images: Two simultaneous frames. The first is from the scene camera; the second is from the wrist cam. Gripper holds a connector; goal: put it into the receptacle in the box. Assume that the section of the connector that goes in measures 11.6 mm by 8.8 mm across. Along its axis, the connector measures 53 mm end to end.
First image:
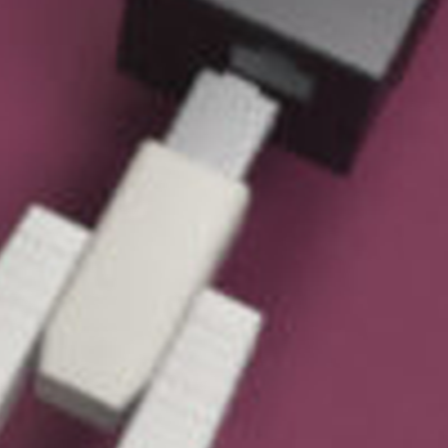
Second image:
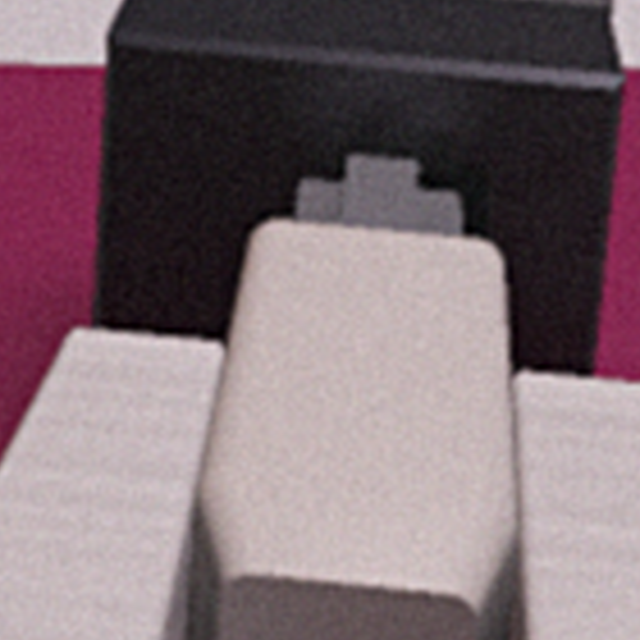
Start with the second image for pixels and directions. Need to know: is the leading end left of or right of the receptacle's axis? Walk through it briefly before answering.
Leading end at (377, 227), receptacle at (414, 201)
Gap along the axis ≈ 5.8 mm
Pushed straight in, it lands at (380, 195)
Its miss has a component of 34.7 px left
Scale that way ≈ 13.15 px/mm
Offset = 34.7 / 13.15 = 2.6 mm
So: Left
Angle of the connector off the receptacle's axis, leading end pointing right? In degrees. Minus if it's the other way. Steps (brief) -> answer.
Leading end at (377, 227)
30 mm back along its center line: (361, 438)
If it were straight, that would be at (360, 437)
The difference has a component of 0.8 px right
At about 16.76 px/mm, that's 0.8 / 16.76 = 0.0 mm
Its tail end leans asin(0.0 / 30) = 0° that way
So: 0
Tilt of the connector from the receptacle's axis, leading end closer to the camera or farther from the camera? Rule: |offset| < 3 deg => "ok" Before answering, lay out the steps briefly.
If it were straight, the connector would be seen about 24° from end-on
It's seen about 24° from end-on
Its tail end leans 24 - 24 = 0°
So: ok
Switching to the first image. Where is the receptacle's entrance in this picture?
(272, 72)
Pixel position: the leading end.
(239, 96)
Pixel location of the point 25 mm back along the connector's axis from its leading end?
(163, 237)
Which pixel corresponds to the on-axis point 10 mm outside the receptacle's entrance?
(243, 127)
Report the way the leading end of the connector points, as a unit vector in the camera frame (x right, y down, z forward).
[0.45, -0.80, 0.40]
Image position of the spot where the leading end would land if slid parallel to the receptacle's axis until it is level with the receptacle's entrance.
(256, 64)
